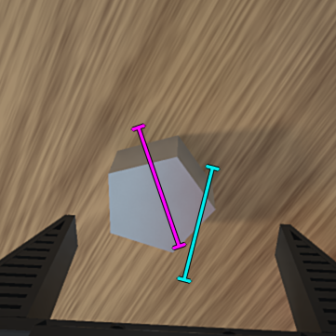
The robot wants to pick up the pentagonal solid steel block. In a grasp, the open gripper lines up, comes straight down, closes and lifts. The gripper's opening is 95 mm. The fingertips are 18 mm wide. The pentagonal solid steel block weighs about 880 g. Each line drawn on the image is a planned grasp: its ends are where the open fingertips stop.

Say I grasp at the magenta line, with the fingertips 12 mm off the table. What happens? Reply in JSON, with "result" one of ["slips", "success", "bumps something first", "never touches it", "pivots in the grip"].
{"result": "success"}
